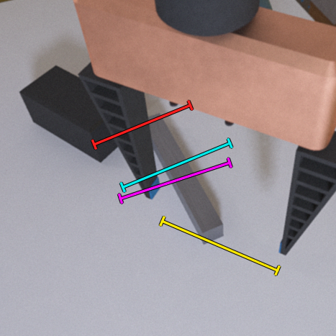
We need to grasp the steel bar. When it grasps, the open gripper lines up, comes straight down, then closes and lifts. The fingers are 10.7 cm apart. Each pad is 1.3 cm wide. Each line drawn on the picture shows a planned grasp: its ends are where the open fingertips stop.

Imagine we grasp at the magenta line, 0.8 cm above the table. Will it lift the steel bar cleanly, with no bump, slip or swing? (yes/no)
yes
